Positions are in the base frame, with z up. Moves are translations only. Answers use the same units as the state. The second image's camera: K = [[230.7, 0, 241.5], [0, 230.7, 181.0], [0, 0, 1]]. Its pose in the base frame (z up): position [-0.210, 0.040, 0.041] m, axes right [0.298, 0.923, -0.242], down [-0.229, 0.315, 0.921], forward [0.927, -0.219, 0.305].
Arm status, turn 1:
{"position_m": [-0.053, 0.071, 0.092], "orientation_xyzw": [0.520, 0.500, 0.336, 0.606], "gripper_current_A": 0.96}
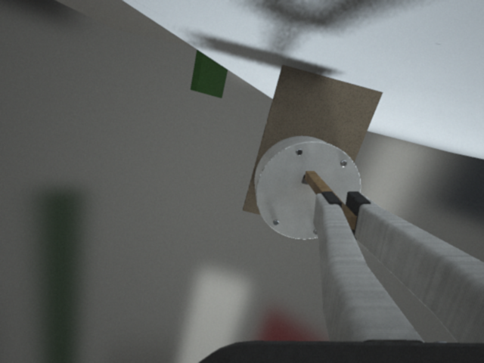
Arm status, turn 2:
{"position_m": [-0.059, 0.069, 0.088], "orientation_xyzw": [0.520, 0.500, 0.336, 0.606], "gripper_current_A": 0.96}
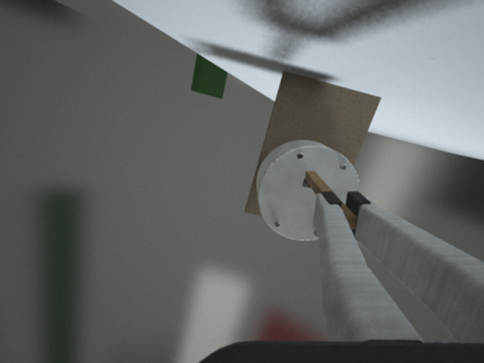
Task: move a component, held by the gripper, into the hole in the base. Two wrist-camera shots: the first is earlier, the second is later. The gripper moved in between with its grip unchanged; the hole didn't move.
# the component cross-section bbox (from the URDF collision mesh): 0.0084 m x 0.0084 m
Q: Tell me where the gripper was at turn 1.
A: [-0.053, 0.071, 0.092]

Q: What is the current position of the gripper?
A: [-0.059, 0.069, 0.088]

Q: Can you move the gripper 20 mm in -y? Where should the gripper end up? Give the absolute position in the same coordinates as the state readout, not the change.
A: [-0.059, 0.049, 0.088]
